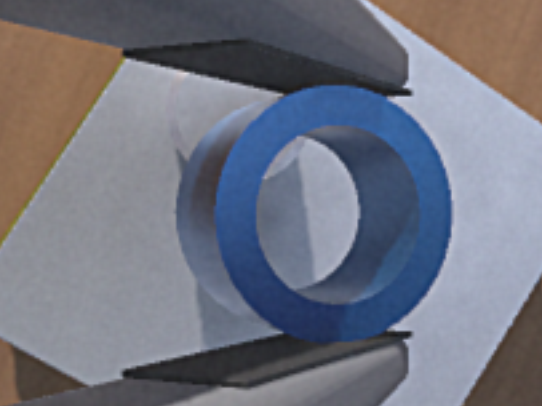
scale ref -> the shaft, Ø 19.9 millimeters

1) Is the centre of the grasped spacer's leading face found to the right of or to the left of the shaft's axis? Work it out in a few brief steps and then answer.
Leading end at (288, 212), shaft at (240, 111)
Gap along the axis ≈ 8.4 mm
Pushed straight on, it lands at (282, 208)
Its miss has a component of 41.1 px to the right
Scale that way ≈ 7.31 px/mm
Offset = 41.1 / 7.31 = 5.6 mm
Final answer: Right
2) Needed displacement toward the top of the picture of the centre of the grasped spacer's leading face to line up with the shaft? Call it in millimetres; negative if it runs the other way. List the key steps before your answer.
Leading end at (288, 212), shaft at (240, 111)
Gap along the axis ≈ 8.4 mm
Pushed straight on, it lands at (282, 208)
Its miss has a component of 97.6 px toward the bottom of the picture
Scale that way ≈ 7.24 px/mm
Offset = 97.6 / 7.24 = 13.5 mm
Final answer: 13.5
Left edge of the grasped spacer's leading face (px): (175, 214)
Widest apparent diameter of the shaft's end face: 128 px
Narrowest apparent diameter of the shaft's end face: 124 px
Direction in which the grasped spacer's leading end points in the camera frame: [-0.48, -0.02, 0.88]
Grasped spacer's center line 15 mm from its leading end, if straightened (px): (300, 219)
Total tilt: 16°
